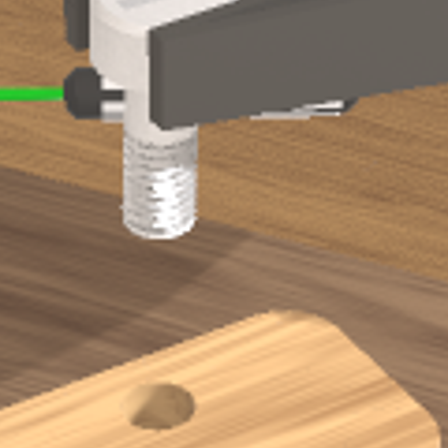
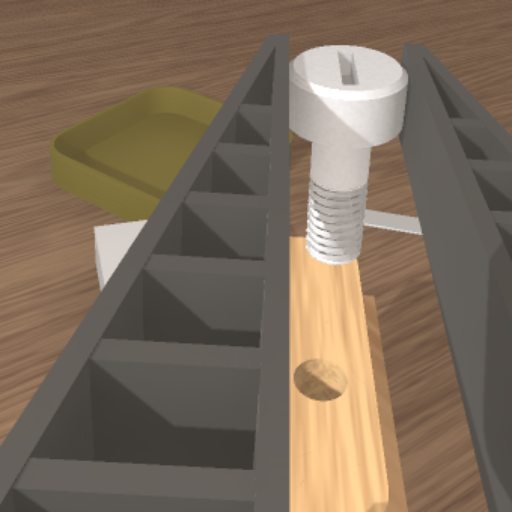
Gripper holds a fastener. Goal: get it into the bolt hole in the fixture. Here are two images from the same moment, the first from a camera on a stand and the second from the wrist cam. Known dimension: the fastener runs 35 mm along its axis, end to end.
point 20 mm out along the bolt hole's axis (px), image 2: (330, 299)
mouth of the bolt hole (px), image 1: (157, 405)
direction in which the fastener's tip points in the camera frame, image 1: [-0.03, 0.87, 0.49]
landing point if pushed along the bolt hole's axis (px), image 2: (317, 378)
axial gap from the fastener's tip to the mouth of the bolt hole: 31.6 mm
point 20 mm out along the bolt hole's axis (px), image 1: (157, 287)
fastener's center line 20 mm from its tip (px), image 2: (341, 150)
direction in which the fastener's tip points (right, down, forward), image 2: [-0.03, 0.89, 0.45]
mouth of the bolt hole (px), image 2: (320, 379)
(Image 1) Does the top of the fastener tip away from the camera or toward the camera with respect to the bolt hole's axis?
toward
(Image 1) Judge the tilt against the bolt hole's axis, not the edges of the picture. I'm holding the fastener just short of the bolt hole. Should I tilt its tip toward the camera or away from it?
Toward the camera.
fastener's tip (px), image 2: (333, 248)
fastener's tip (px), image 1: (158, 218)
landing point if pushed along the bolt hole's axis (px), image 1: (159, 408)
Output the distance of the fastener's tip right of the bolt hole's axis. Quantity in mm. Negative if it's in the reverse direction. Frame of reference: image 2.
-0.6
